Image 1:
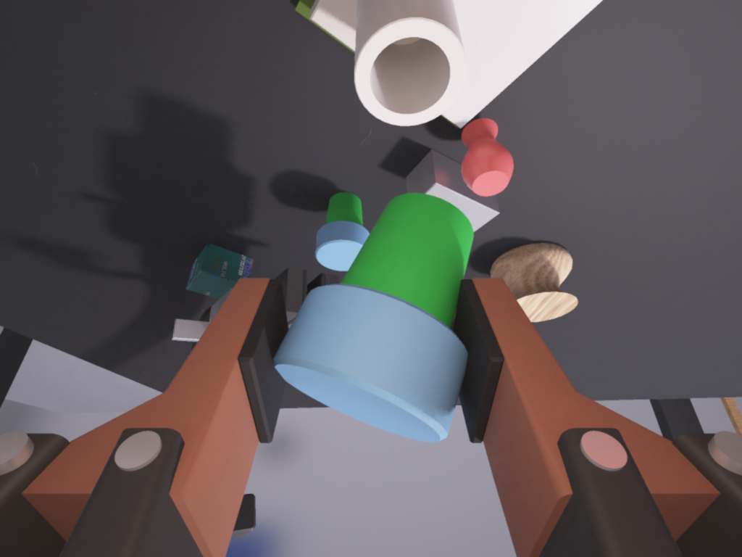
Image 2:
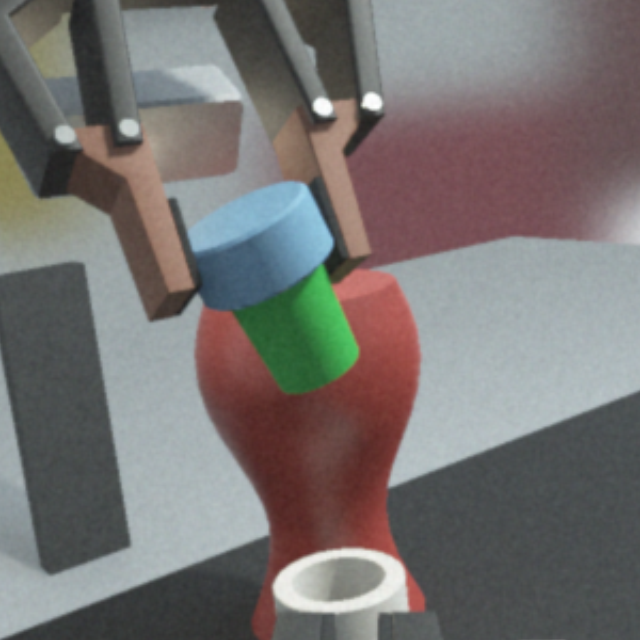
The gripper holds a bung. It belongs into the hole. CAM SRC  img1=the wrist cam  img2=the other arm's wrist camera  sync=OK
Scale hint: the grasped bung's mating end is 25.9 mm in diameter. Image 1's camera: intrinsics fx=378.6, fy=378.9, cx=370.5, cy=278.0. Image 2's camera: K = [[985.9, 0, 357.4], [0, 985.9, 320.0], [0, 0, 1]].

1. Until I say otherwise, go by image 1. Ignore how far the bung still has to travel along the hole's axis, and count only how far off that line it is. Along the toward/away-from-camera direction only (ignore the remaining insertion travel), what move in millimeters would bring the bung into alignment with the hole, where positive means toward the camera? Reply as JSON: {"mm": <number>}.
{"mm": 1}

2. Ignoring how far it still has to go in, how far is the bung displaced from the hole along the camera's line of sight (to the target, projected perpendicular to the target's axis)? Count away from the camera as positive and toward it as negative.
+1 mm
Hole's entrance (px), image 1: [409, 79]
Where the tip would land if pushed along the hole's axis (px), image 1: [413, 80]
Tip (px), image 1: [427, 227]
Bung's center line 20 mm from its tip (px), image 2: [285, 304]
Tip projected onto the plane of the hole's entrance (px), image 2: [343, 577]
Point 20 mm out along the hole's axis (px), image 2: [330, 511]
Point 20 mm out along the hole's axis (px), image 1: [413, 118]
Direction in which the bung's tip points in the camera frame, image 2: [0.41, 0.83, 0.39]
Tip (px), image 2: [318, 367]
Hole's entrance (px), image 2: [338, 578]
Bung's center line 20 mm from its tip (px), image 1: [400, 293]

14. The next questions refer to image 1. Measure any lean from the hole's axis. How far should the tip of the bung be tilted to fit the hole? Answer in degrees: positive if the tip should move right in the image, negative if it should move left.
-22°

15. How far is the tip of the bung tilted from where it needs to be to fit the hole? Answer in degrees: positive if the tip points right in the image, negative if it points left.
+22°
